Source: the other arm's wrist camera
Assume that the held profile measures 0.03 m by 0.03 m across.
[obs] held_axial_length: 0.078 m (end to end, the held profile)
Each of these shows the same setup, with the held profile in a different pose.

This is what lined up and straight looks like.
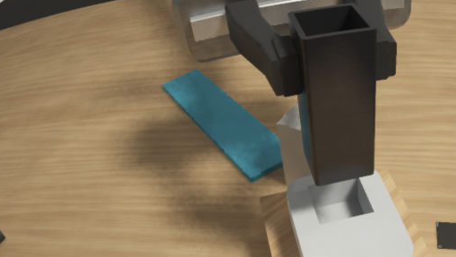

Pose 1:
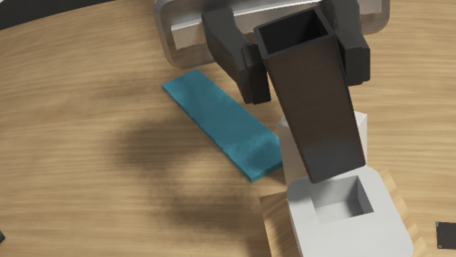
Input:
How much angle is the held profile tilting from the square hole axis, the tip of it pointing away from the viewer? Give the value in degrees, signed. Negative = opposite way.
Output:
+5
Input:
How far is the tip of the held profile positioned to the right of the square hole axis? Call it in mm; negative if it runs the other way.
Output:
-3.1
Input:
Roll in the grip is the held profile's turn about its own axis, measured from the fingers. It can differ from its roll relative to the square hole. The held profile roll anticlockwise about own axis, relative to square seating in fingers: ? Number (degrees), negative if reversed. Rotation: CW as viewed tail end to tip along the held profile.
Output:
0
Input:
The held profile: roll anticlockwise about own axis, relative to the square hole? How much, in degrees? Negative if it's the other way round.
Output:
0
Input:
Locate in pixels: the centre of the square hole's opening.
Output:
(339, 198)

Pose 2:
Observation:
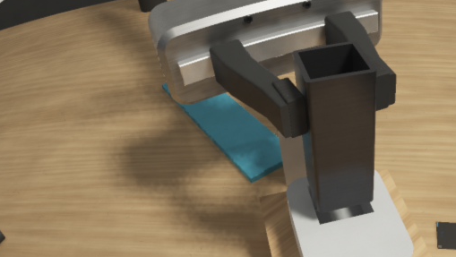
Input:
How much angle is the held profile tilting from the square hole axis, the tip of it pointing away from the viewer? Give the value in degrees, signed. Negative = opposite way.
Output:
0
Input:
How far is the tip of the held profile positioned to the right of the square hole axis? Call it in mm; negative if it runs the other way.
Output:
+0.1
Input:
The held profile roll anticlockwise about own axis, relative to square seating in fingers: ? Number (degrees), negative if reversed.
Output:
-11
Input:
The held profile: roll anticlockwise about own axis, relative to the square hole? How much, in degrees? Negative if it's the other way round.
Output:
0
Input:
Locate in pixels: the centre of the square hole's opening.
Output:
(339, 198)

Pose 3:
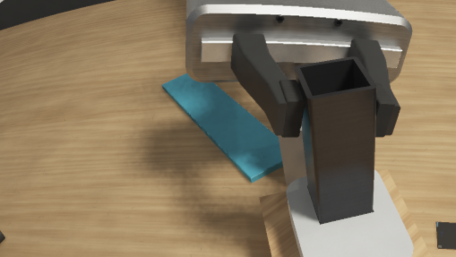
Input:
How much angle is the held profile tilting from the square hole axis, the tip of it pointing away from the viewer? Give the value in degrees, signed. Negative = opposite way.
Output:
0
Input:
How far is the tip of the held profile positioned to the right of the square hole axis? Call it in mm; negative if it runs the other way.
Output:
+0.1
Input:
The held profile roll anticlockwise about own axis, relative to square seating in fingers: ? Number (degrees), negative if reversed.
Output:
0
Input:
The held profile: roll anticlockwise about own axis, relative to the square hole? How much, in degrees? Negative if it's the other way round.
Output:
0
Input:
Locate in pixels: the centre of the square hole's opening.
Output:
(339, 198)

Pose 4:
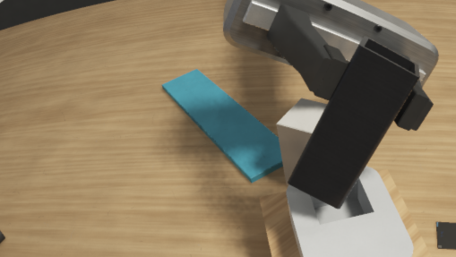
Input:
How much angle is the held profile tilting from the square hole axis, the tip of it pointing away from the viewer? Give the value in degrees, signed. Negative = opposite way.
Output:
-12
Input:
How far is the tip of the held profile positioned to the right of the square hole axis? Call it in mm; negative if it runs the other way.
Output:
-10.7
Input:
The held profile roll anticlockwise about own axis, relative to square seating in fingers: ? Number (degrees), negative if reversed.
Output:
-23
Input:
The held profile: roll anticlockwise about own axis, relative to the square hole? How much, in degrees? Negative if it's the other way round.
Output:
-28
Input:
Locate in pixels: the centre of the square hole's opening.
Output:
(339, 198)

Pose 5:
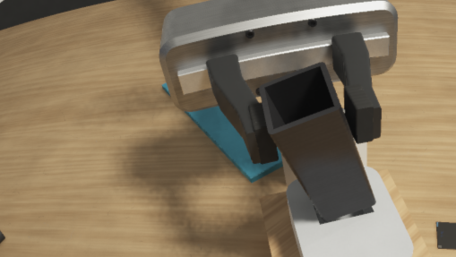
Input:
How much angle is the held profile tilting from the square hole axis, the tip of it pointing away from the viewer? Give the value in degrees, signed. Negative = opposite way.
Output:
+13
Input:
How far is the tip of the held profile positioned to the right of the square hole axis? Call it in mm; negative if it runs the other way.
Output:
+2.1
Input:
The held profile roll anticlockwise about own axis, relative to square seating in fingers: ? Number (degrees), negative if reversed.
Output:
-2
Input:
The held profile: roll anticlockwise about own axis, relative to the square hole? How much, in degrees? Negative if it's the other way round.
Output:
-3
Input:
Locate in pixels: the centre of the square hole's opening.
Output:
(339, 198)

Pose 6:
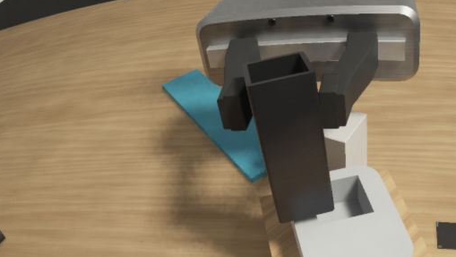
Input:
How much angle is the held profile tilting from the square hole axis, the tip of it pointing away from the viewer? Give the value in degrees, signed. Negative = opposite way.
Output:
-8
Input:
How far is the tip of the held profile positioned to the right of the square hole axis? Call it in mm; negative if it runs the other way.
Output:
-20.5
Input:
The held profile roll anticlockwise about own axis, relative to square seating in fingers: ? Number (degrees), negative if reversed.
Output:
+19
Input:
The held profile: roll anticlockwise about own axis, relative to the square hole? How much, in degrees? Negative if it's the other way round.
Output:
-1
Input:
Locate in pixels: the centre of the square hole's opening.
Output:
(339, 198)

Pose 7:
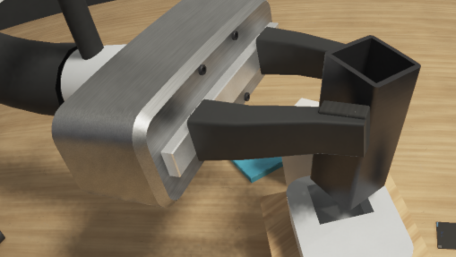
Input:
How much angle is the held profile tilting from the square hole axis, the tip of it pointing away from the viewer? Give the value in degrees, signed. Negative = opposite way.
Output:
+4
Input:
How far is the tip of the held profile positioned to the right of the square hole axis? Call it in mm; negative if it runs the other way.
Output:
+4.8
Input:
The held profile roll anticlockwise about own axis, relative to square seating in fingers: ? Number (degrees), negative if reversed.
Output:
-30
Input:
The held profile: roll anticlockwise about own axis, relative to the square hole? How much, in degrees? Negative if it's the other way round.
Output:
+29
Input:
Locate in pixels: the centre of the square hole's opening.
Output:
(339, 198)
